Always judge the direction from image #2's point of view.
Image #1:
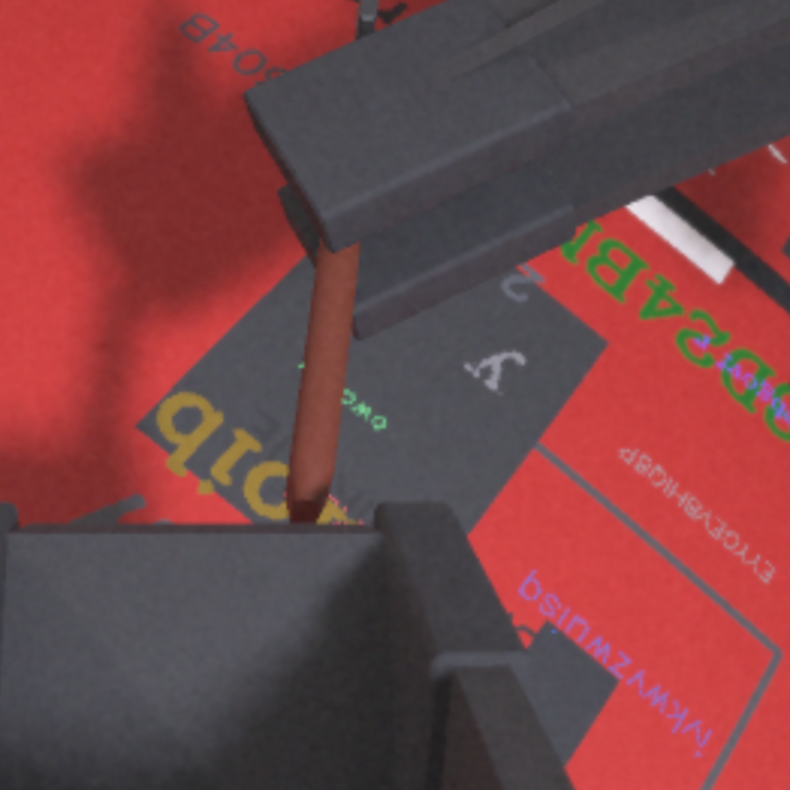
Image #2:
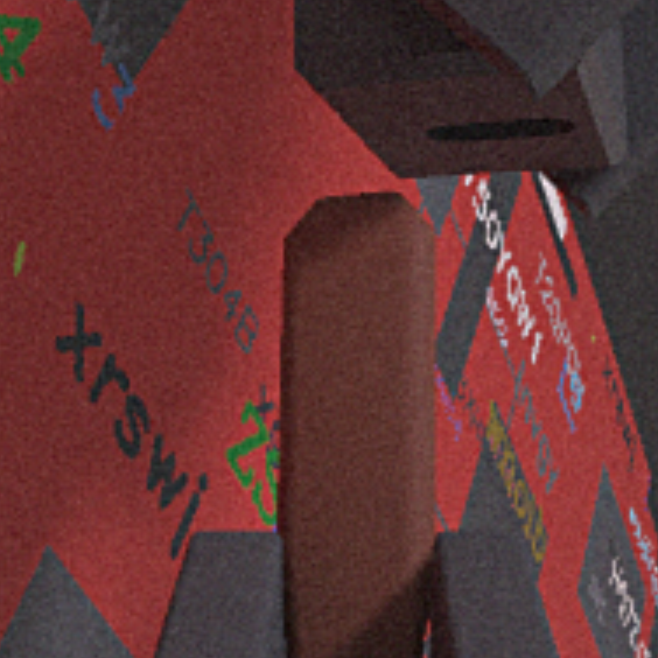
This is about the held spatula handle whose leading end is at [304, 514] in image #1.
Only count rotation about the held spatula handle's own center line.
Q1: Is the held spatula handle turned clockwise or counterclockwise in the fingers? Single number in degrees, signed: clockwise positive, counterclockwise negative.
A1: -14.9

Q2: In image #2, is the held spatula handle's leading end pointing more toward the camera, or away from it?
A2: Away

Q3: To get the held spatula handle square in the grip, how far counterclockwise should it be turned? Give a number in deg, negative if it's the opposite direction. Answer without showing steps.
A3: -14.9
